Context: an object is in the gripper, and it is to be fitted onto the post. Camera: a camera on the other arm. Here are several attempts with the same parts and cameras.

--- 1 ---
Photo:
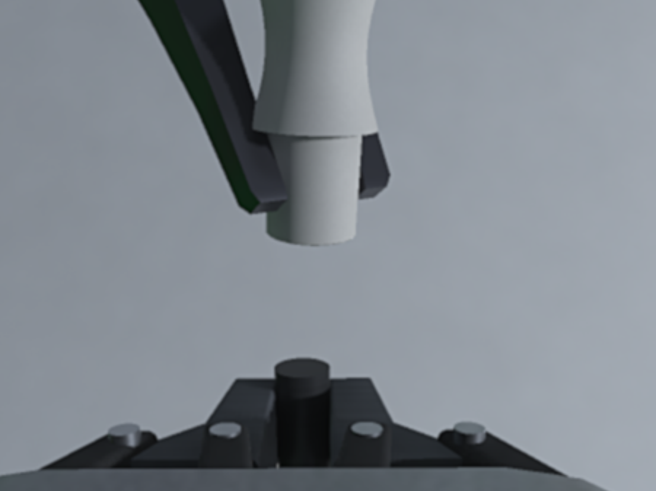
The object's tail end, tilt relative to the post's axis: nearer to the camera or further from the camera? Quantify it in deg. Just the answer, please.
7 deg nearer

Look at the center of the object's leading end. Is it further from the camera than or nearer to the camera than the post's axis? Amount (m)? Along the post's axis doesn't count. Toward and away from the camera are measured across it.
0.0025 m nearer

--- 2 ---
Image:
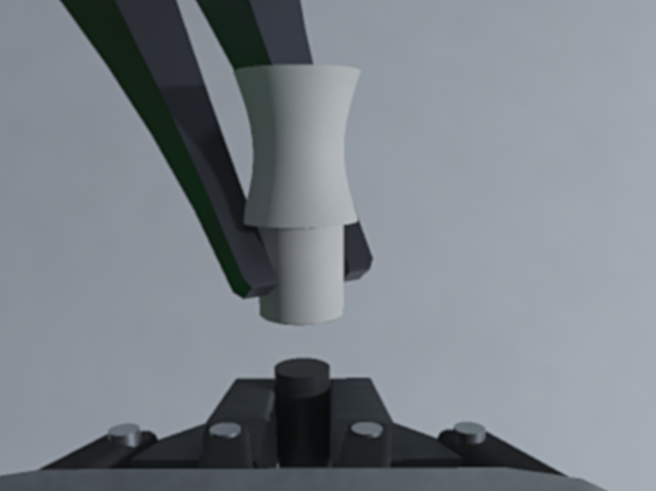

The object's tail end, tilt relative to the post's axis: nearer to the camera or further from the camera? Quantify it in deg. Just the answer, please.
0 deg

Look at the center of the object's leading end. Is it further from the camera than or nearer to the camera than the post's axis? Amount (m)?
0.0000 m

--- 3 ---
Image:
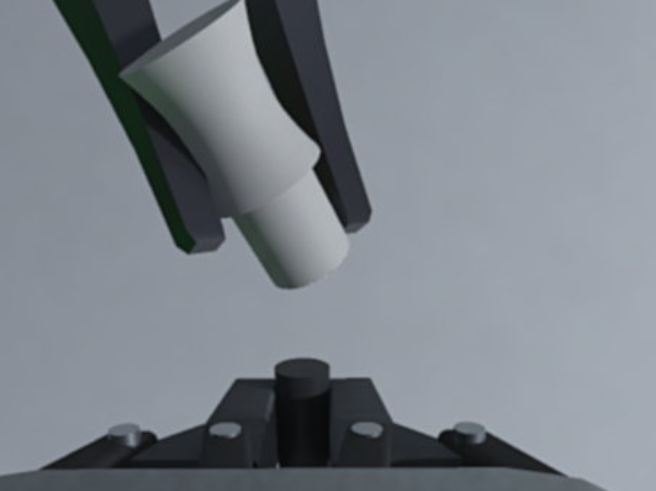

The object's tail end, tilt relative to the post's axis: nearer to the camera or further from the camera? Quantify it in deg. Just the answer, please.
19 deg nearer

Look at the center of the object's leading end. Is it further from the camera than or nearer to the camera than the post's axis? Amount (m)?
0.0006 m nearer

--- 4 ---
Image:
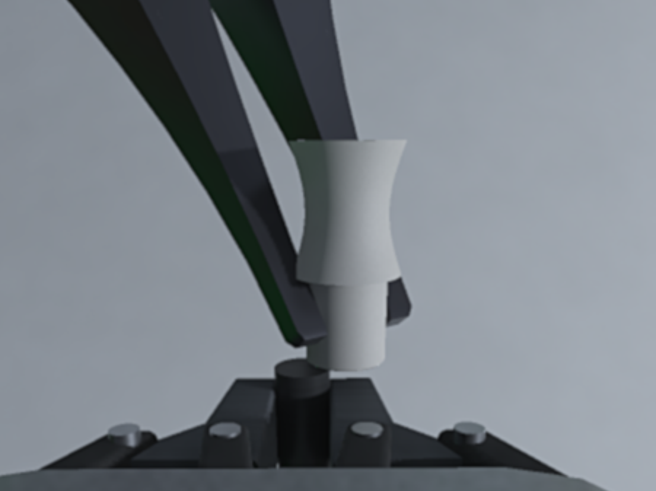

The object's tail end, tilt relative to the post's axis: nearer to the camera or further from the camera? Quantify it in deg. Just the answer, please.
0 deg

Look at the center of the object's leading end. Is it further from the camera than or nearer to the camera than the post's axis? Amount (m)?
0.0045 m further

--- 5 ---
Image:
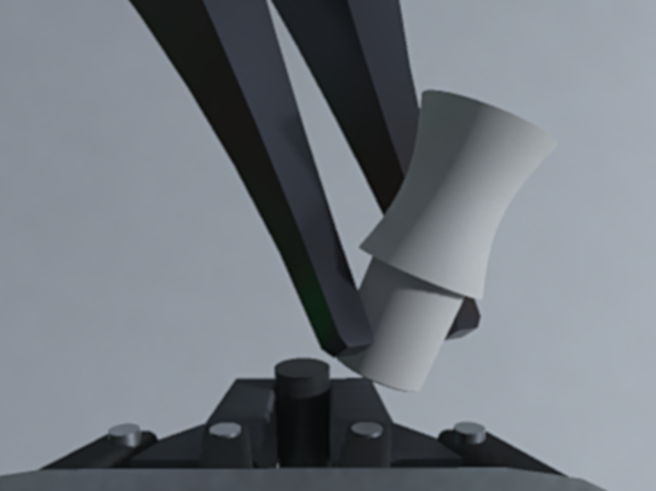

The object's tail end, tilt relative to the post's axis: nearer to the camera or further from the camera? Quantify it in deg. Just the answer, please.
4 deg further

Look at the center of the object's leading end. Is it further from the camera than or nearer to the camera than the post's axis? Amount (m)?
0.0165 m nearer
